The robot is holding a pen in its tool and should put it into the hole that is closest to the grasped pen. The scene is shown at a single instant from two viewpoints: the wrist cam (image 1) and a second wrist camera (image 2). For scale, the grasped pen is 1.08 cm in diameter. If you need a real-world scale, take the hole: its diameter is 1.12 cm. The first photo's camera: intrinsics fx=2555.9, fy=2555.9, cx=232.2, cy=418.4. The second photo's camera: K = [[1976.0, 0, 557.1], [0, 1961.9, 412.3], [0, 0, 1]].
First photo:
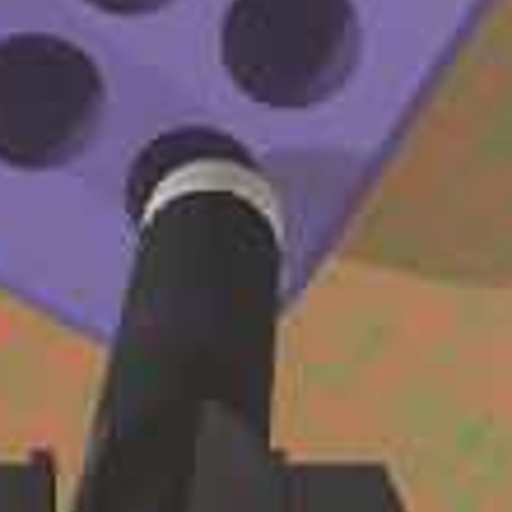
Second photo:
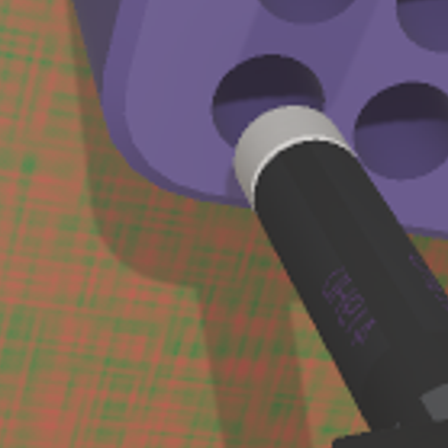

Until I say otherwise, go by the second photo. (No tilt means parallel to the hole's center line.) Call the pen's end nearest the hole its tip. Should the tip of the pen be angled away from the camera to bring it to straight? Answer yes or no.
no
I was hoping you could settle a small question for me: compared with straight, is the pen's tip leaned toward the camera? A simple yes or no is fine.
No
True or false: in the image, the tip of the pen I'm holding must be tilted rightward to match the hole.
True
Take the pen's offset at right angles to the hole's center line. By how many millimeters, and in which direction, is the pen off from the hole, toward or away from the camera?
1.4 mm away from the camera
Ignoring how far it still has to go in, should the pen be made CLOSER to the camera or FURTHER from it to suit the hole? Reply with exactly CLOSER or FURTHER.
CLOSER
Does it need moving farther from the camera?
No.
